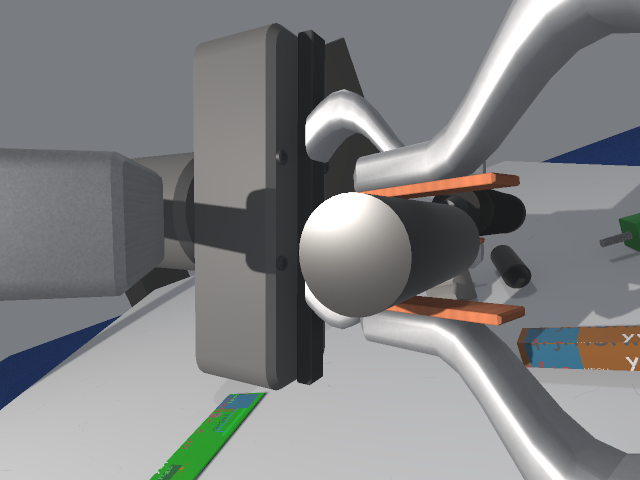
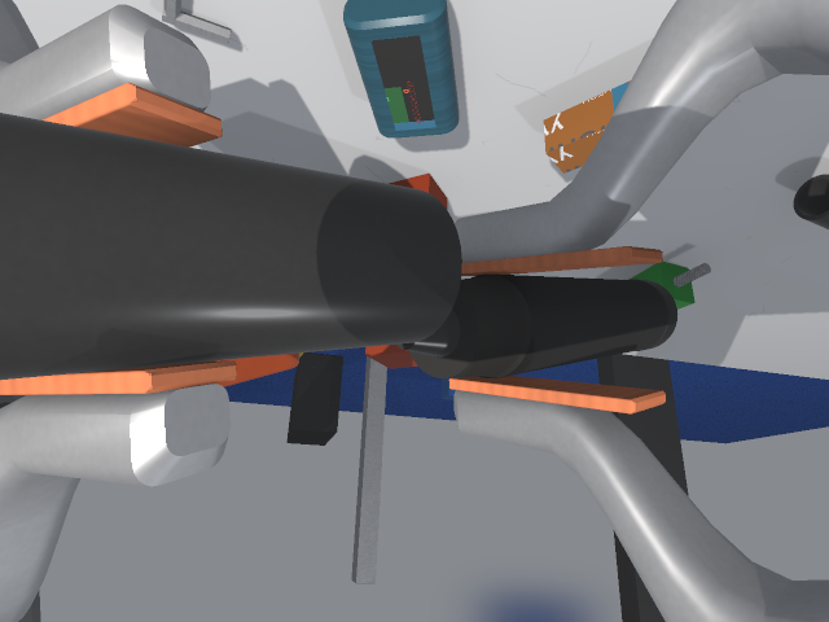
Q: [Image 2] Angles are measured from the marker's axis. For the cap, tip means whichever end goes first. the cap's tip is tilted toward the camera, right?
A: yes
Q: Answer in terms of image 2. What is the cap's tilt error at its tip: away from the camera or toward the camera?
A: The tip is off by 2.6° toward the camera.
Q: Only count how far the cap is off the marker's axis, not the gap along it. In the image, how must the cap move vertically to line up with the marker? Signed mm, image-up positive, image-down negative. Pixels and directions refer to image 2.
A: -8.2 mm
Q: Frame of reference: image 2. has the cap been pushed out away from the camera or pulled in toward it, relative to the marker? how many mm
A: pulled in toward the camera, 1.0 mm
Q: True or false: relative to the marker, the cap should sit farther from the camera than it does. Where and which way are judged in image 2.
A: True
